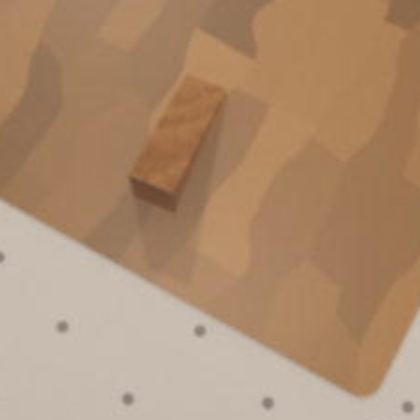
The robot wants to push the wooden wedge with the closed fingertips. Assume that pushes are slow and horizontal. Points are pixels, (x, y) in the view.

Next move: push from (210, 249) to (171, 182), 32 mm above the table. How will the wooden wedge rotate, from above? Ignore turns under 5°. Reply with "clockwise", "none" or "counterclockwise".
clockwise

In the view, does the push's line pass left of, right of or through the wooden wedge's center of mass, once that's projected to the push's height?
Left of it

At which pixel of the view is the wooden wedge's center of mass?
(172, 153)
